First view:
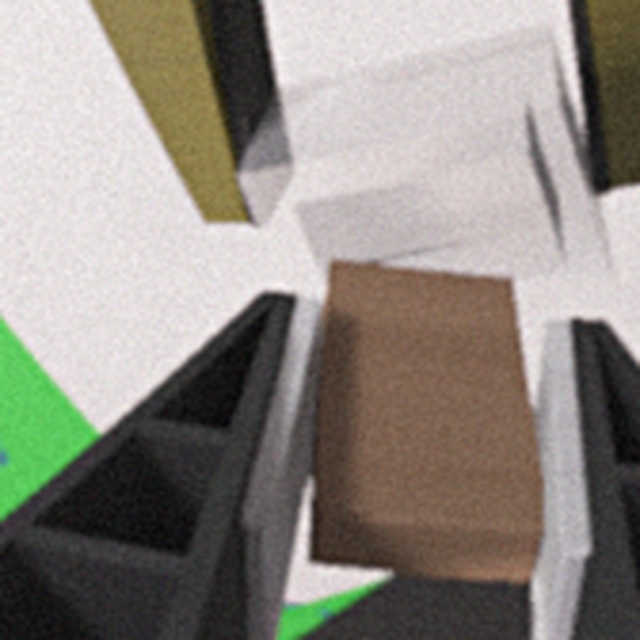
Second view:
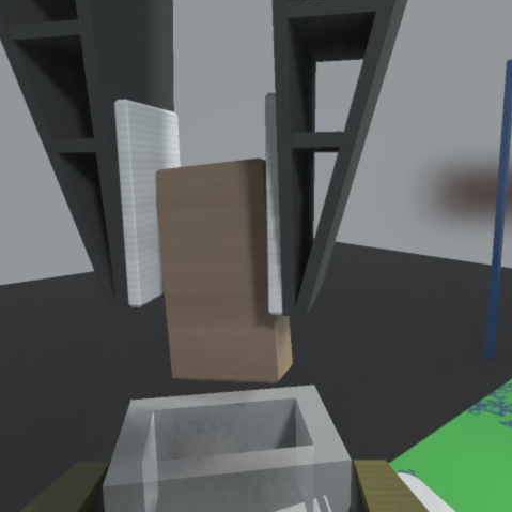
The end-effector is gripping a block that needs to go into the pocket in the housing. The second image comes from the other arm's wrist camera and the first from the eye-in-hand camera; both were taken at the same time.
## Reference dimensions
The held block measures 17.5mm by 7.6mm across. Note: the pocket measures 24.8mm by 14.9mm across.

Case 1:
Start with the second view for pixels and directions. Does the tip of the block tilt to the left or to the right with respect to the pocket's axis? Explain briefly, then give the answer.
Tip at (233, 374)
30 mm back along its center line: (217, 184)
If it were straight, that would be at (227, 183)
The difference has a component of 9.9 px to the left
At about 6.67 px/mm, that's 9.9 / 6.67 = 1.5 mm
Its tail end leans asin(1.5 / 30) = 3° that way, so its tip points to the right
So: Right

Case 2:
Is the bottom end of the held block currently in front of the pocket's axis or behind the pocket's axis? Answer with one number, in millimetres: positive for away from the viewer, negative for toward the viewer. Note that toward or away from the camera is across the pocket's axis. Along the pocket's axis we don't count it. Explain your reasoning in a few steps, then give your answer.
The second view: tip at (233, 374), pocket at (228, 426)
The first view: tip at (416, 294), pocket at (429, 239)
Let g be the gap along the axis, d the offset away from the second view's camera, and s the offset to the right in the second view
s ≈ 1.2 mm
In the second view it looks 7.7 mm out along the axis: 0.87 g + 0.5 d = 7.7
In the first view it looks 5.6 mm out along the axis: 0.53 g + 0.8 d + 0.29 s = 5.6
Solving: g = 8.2 mm, d = 1.1 mm
So: +1.1

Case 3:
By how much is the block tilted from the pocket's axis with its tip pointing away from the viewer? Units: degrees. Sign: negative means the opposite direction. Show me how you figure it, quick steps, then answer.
If it were straight, the block would be seen about 66° from end-on
It's seen about 72° from end-on
Its tail end leans 72 - 66 = 6° away from the viewer, so its tip points toward the viewer
So: -6

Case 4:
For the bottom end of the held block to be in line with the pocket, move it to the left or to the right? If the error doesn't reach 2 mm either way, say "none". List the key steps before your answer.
Tip at (233, 374), pocket at (228, 426)
Gap along the axis ≈ 8.3 mm
Pushed straight in, it lands at (235, 422)
Its miss has a component of 7.3 px to the right
Scale that way ≈ 6.25 px/mm
Offset = 7.3 / 6.25 = 1.2 mm
So: none

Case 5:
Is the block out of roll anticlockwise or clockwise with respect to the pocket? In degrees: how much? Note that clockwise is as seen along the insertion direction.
Clockwise, 25 degrees

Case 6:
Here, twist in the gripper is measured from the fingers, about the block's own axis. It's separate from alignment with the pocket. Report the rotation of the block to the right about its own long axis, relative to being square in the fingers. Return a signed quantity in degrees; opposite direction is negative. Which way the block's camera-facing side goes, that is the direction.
-5
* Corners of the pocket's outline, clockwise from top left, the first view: (291, 203), (527, 151), (566, 269), (338, 317)
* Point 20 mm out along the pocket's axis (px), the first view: (418, 353)
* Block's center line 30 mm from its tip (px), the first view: (425, 524)
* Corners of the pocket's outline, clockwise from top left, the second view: (153, 410), (295, 397), (314, 445), (141, 462)
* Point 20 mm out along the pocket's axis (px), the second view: (223, 305)
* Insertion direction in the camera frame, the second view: [0.01, 0.98, 0.18]
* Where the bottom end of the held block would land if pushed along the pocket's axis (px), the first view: (421, 250)

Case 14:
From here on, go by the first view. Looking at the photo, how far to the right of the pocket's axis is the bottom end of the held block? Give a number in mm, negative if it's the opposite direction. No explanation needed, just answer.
-0.7

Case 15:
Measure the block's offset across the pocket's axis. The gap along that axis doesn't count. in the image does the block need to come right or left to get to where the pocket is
right
